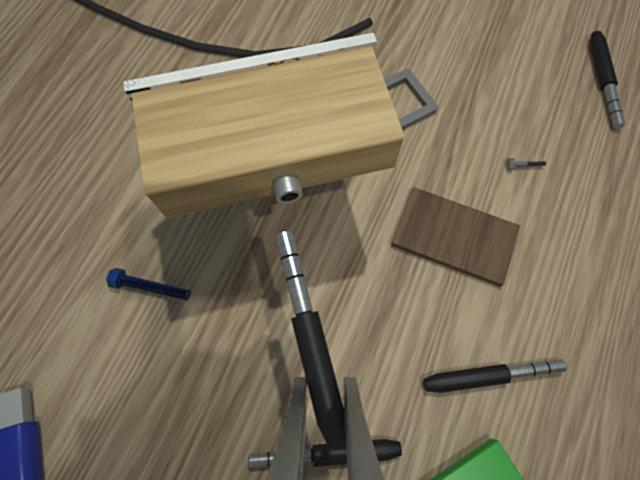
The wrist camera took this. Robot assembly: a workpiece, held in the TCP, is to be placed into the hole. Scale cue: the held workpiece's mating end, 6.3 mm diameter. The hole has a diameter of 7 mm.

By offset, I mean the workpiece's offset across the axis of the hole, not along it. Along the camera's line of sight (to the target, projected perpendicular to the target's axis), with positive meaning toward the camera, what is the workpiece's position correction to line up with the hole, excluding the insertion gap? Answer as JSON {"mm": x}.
{"mm": -4.5}
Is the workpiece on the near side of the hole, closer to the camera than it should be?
Yes
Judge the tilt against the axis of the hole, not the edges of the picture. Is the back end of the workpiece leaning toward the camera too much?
No
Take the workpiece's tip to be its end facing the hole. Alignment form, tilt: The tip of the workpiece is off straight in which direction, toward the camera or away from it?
The tip is off straight by 3.7° toward the camera.
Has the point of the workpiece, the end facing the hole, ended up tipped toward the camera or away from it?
Toward the camera
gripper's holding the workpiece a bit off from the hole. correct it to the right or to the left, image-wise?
to the right
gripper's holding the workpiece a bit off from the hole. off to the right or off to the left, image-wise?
to the left
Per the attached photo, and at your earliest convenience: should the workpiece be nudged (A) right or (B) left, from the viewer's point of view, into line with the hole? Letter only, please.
A
